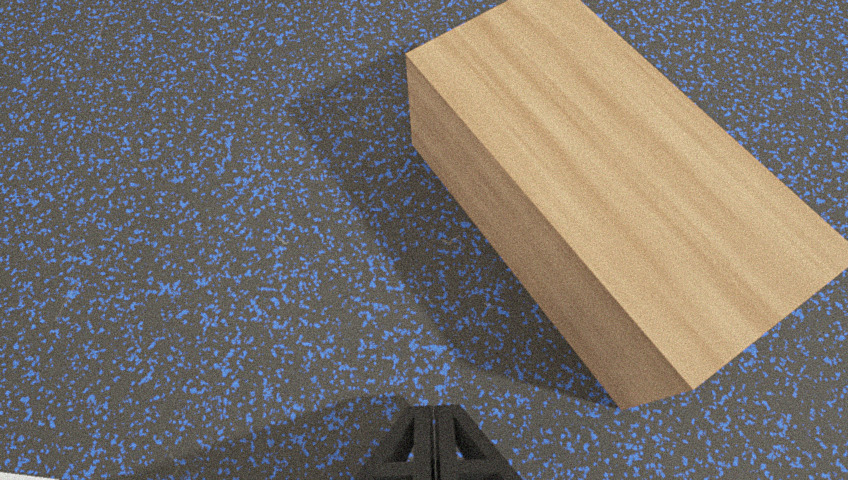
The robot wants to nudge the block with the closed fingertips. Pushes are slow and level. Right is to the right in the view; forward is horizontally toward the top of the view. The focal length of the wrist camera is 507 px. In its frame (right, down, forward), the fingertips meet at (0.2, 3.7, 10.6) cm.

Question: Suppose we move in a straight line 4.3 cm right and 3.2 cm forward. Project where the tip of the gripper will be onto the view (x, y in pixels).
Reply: (619, 269)

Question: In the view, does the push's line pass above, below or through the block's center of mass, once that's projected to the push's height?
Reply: Below it

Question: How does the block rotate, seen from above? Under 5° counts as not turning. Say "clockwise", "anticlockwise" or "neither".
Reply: anticlockwise
